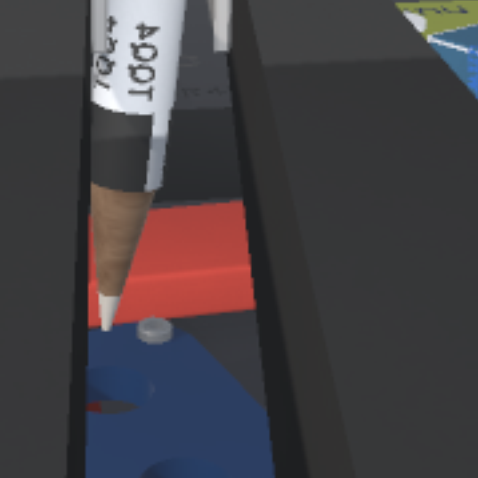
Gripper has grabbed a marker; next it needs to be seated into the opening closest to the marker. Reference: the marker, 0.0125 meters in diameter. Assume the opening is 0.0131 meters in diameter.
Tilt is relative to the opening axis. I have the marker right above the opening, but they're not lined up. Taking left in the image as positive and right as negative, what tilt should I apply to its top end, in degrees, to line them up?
7°
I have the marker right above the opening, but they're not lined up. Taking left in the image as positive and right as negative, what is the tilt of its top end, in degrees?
-7°
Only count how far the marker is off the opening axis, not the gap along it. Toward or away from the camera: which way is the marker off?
Away from the camera
